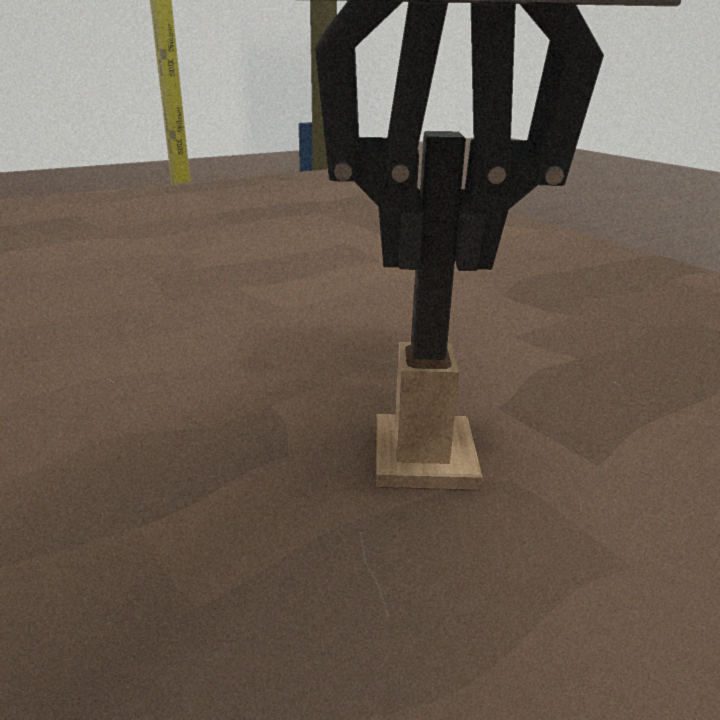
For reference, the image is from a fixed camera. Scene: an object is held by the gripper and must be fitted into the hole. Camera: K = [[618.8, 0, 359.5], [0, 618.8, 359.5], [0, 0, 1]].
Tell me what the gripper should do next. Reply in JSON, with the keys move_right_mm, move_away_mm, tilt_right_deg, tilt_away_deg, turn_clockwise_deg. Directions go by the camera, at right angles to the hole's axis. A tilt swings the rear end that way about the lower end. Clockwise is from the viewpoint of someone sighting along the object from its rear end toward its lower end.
{"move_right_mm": 0.0, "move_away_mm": -0.2, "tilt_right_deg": 0, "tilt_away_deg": 0, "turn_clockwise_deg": 0}

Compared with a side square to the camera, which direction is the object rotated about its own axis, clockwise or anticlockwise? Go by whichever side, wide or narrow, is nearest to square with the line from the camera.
anticlockwise

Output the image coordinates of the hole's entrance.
(427, 356)

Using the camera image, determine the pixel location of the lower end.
(428, 350)

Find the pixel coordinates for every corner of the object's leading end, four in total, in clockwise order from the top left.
(411, 341), (441, 342), (445, 359), (414, 359)

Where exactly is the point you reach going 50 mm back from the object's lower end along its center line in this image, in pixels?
(439, 197)

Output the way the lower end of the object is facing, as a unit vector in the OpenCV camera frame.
[-0.02, 0.89, 0.45]

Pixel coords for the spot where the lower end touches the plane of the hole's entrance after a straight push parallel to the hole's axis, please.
(427, 356)
